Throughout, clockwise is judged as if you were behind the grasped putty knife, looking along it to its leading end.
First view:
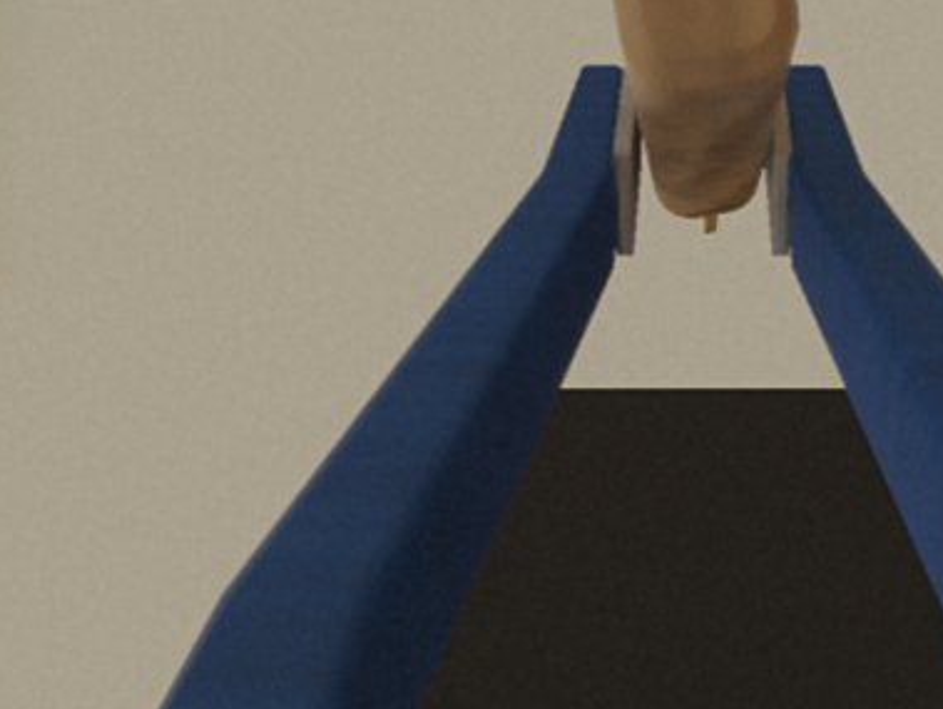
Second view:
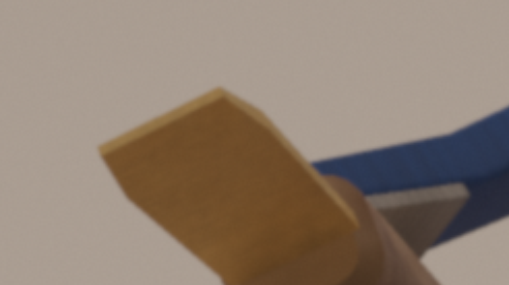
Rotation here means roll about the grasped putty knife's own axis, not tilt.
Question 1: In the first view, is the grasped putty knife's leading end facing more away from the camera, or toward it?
Away
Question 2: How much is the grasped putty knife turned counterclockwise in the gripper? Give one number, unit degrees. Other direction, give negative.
10
